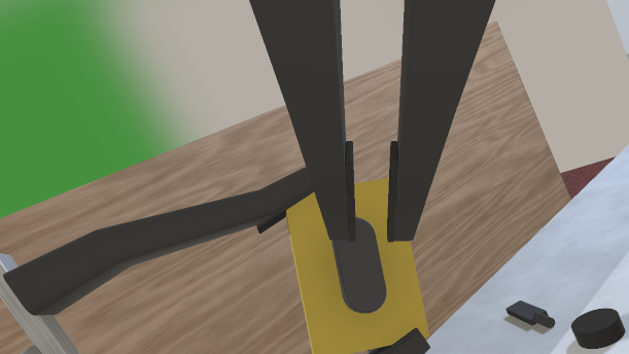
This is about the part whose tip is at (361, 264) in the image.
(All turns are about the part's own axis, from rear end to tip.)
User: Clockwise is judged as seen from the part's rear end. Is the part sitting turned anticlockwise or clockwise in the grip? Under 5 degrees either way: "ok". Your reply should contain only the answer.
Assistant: Anticlockwise
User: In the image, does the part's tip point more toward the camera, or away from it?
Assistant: Toward
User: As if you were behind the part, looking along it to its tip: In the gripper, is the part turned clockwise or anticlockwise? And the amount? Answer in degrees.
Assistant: 24 degrees anticlockwise
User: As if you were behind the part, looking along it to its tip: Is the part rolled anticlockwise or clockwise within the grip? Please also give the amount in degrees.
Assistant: 24 degrees anticlockwise
